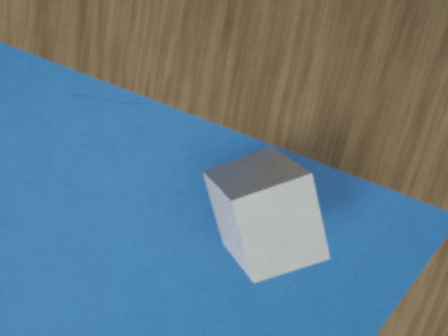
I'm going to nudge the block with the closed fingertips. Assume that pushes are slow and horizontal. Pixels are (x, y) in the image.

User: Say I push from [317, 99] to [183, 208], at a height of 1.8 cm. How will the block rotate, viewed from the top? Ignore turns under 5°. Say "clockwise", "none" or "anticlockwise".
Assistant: anticlockwise

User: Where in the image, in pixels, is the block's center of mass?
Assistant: [262, 212]
